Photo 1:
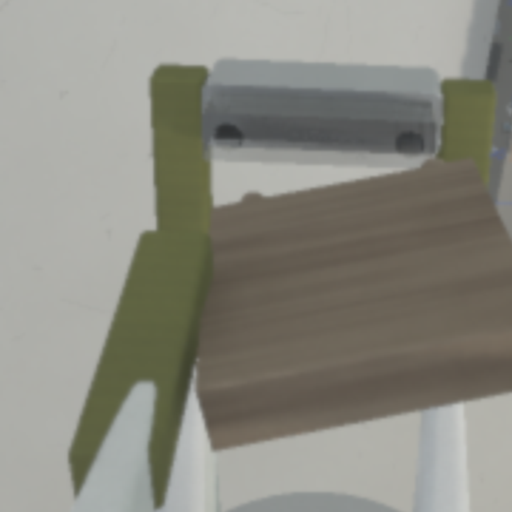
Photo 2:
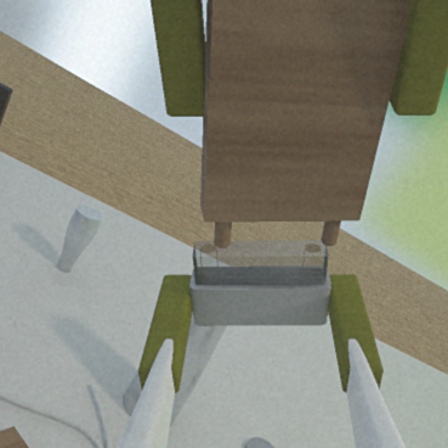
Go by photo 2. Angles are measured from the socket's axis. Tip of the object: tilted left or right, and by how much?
Left by 6°

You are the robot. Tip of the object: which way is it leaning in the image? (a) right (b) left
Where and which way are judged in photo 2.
b

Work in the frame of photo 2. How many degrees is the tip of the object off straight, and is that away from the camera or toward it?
2°, toward the camera

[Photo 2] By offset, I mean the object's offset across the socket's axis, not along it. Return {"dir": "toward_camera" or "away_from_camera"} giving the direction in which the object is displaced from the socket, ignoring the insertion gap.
{"dir": "toward_camera"}

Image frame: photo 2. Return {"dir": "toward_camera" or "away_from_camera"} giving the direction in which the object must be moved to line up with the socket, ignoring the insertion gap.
{"dir": "away_from_camera"}

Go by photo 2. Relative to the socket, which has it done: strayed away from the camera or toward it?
toward

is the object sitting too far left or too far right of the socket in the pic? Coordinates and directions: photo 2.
too far right

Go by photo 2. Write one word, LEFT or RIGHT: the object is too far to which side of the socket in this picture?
RIGHT

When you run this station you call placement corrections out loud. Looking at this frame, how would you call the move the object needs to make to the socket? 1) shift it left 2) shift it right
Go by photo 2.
1

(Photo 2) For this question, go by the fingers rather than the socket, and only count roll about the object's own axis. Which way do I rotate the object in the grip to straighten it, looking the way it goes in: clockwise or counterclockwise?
clockwise

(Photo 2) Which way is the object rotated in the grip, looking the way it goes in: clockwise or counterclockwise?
counterclockwise

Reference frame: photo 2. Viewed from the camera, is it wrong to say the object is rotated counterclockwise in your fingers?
No

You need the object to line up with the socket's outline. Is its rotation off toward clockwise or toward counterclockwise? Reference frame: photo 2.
It's off toward counterclockwise.
